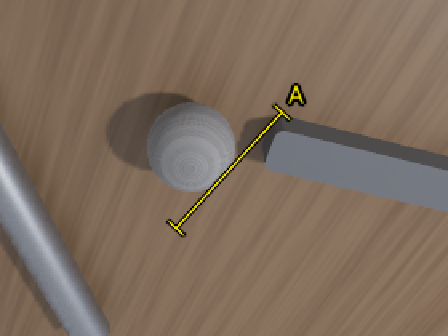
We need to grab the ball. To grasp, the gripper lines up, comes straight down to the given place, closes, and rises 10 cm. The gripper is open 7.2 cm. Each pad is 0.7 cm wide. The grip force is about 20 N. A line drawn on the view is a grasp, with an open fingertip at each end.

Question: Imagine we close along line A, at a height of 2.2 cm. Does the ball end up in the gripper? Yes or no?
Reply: No
